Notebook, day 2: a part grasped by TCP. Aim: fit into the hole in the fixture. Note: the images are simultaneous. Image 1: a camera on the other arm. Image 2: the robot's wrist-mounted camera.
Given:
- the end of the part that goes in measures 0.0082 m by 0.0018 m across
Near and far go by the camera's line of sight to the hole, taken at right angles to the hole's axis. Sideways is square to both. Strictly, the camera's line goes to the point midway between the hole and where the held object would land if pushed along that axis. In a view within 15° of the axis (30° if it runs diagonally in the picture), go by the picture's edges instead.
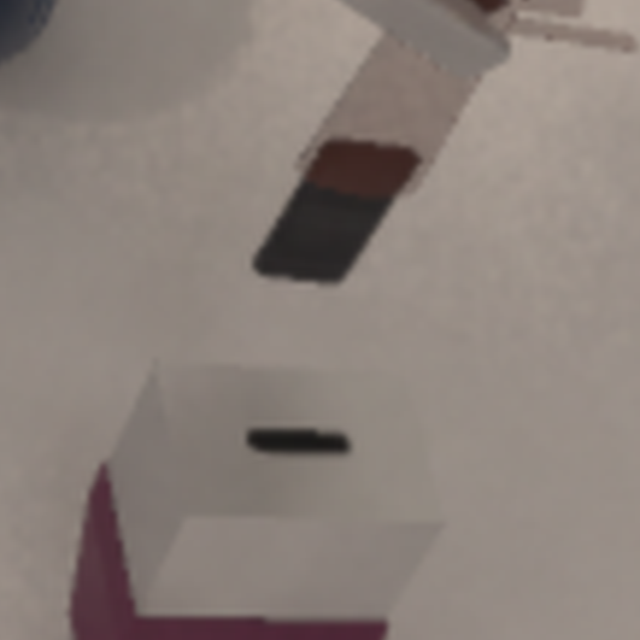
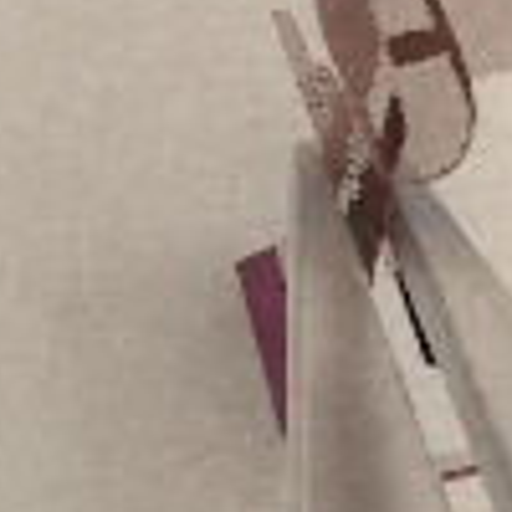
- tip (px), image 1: (296, 273)
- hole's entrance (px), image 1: (298, 441)
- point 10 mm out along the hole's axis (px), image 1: (340, 364)
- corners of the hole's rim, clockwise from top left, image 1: (247, 429), (345, 433), (350, 454), (251, 450)
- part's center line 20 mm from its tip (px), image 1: (406, 97)
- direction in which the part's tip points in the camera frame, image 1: [-0.29, 0.60, 0.74]
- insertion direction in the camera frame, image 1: [-0.19, 0.58, 0.79]
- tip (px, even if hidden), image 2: (315, 327)
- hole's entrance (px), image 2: (422, 314)
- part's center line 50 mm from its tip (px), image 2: (386, 69)
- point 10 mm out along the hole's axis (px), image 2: (448, 286)
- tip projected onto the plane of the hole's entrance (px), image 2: (301, 347)
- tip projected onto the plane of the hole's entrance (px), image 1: (267, 332)
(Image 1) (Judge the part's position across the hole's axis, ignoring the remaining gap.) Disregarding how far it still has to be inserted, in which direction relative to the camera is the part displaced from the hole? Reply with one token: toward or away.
away
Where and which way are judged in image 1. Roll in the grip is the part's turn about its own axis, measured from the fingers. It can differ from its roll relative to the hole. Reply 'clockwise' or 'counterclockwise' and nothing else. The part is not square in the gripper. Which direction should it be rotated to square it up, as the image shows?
clockwise
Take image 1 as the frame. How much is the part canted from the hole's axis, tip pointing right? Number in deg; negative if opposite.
-4
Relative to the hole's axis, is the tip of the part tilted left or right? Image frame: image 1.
left
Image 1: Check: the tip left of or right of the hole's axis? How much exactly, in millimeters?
left, 6.3 mm
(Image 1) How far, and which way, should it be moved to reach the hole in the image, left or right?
6.3 mm right
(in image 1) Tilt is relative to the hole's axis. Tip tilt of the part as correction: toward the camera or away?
As correction, the tip should be tilted 5° away from the camera.
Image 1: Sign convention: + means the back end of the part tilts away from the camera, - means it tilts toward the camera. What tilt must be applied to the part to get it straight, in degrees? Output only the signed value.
-5
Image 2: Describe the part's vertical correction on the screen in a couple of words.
Move it up
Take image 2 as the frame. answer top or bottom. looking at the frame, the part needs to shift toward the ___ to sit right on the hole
top
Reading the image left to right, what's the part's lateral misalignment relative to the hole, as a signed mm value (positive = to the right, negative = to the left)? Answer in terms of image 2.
-10.8 mm
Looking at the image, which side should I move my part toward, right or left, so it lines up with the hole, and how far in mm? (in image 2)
Right, 10.8 mm
